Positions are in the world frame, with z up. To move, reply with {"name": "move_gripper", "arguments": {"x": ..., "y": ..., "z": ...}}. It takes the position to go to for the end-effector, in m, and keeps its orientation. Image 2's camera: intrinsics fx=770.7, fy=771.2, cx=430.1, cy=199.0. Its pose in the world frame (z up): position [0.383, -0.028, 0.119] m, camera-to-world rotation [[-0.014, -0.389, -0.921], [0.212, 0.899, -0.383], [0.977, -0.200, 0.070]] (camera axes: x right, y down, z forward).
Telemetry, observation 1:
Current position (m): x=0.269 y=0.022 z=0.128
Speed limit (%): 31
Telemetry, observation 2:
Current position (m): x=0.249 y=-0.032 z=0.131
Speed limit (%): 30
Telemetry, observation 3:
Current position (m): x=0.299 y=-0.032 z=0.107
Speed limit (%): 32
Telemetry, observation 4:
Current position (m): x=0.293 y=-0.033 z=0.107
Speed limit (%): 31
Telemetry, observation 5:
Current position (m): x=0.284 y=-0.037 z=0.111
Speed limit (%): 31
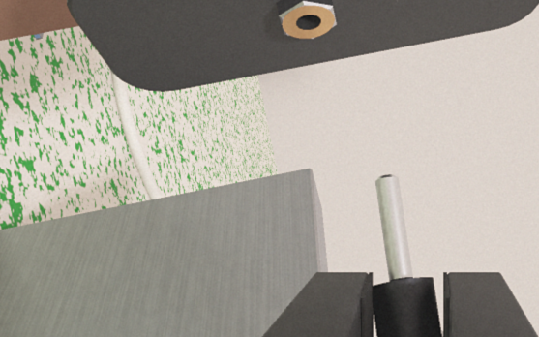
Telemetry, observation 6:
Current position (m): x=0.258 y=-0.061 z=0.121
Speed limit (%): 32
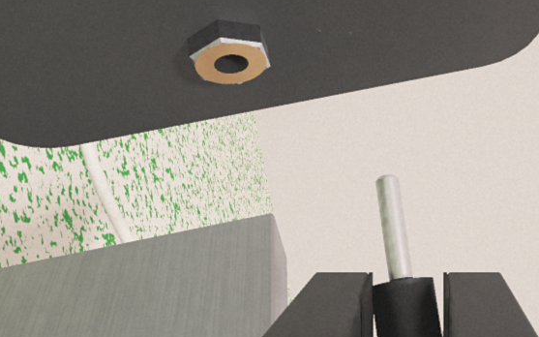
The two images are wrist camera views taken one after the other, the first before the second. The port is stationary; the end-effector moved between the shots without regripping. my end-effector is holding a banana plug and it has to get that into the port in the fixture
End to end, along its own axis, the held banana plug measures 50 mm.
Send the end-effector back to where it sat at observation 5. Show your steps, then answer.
Now at x=0.258 y=-0.061 z=0.121
Move by x=0.026 y=0.024 z=-0.010
x: 0.258 + 0.026 = 0.284
y: -0.061 + 0.024 = -0.037
z: 0.121 - 0.010 = 0.111
Answer: {"name": "move_gripper", "arguments": {"x": 0.284, "y": -0.037, "z": 0.111}}
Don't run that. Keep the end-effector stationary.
{"name": "move_gripper", "arguments": {"x": 0.258, "y": -0.061, "z": 0.121}}
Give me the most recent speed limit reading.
32%
